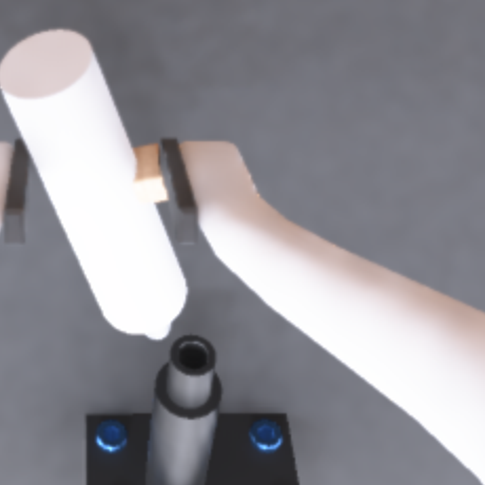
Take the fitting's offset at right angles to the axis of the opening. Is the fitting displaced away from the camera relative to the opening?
No
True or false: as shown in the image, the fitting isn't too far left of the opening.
False
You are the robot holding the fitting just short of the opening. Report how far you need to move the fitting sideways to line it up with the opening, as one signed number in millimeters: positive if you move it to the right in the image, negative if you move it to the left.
+6 mm
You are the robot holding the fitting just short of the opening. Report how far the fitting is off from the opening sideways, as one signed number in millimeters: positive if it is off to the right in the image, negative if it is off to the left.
-6 mm
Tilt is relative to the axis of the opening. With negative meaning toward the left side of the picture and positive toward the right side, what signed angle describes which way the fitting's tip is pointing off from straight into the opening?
+16°
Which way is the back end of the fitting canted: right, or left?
It's canted left.
